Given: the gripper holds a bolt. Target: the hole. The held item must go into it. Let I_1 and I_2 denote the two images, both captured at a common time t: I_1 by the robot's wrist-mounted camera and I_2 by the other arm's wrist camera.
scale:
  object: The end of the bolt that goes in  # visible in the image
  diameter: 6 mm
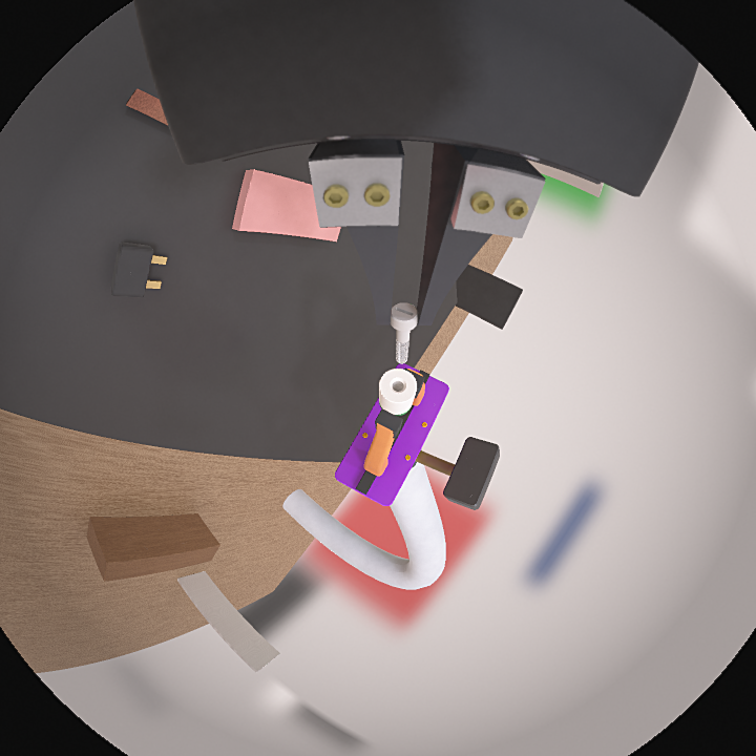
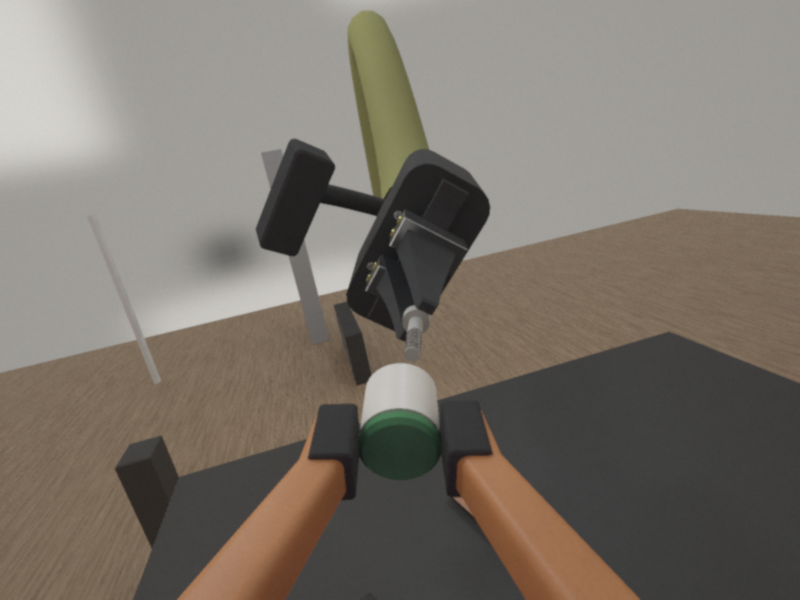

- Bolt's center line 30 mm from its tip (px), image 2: [416, 320]
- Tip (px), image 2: [411, 354]
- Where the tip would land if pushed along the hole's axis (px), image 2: [412, 396]

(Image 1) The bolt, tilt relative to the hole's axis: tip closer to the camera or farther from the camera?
Closer

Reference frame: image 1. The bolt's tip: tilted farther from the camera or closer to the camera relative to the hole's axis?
Closer
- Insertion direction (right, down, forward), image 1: [0.00, 0.42, 0.91]
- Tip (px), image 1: [401, 359]
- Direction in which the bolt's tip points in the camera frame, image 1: [0.04, 0.51, 0.86]

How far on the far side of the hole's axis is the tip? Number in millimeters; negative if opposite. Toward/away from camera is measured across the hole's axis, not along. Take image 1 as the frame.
+3.8

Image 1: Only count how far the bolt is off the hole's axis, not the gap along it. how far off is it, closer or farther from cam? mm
farther, 3.8 mm
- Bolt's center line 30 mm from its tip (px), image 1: [403, 317]
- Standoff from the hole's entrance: 23.2 mm
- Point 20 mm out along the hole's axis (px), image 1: [400, 368]
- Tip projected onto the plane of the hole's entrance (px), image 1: [398, 379]
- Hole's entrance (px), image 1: [398, 385]
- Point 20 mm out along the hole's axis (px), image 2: [401, 356]
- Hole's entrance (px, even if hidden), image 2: [401, 392]

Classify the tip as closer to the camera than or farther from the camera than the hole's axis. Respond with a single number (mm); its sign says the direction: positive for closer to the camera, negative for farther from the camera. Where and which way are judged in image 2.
-1.4

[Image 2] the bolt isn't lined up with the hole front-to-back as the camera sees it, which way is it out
back, away from the camera
